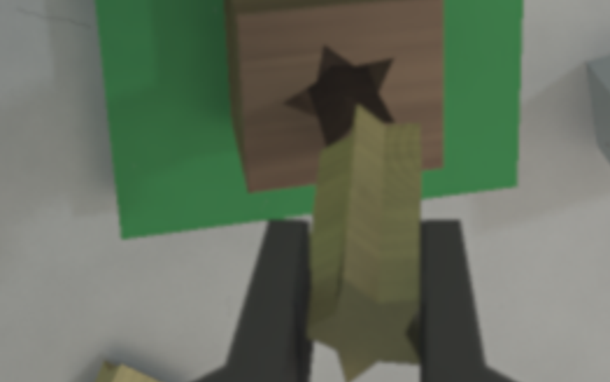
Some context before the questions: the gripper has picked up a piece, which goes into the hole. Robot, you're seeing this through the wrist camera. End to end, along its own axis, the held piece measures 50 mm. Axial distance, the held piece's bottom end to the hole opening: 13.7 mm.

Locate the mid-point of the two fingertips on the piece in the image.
(365, 285)
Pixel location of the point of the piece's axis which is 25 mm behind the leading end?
(371, 231)
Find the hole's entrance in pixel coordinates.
(344, 96)
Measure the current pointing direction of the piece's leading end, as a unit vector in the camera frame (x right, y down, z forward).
[0.00, -0.39, 0.92]
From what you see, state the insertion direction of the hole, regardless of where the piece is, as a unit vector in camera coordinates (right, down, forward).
[-0.23, -0.39, 0.89]
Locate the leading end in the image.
(375, 151)
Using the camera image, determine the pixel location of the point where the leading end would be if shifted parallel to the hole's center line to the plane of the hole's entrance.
(360, 114)
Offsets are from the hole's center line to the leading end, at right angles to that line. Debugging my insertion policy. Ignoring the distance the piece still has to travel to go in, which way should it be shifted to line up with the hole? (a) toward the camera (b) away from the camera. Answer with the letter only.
a
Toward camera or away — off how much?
4.6 mm away from the camera.
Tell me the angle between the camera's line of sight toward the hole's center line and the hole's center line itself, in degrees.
30°
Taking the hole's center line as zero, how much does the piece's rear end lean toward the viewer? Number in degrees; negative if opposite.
5
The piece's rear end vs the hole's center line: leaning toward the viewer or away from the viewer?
Toward
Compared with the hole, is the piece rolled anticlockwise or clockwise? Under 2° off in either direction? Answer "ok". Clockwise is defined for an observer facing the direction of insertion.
ok
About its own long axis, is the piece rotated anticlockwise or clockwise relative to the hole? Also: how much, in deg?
0°
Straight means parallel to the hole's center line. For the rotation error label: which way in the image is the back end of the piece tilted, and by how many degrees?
Left, 12°
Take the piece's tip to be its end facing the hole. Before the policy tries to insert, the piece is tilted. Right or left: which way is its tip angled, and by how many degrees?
Right, 12 degrees
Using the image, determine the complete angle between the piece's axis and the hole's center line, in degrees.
14°
